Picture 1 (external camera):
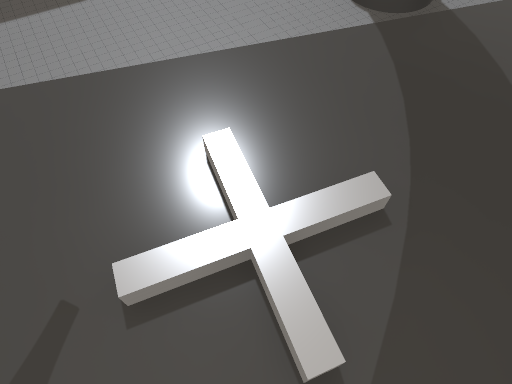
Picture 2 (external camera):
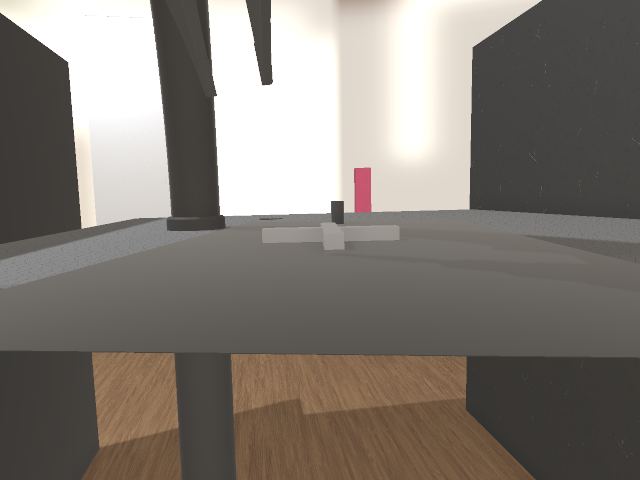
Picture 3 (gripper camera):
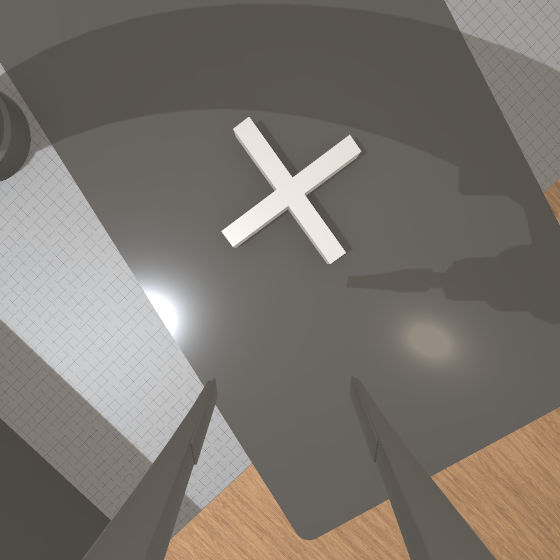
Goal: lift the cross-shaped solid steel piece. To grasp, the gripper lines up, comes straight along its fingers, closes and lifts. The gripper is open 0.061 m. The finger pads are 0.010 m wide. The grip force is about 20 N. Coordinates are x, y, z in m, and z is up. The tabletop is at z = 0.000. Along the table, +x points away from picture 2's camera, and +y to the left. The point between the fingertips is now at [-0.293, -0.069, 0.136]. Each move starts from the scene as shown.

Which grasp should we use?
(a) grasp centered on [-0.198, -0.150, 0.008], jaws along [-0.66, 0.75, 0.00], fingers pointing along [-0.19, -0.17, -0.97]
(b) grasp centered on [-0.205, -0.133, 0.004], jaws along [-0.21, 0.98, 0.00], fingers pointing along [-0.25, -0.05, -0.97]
(a)

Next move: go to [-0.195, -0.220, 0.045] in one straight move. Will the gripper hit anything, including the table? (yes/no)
no

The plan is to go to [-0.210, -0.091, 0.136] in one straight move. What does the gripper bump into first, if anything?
Nothing
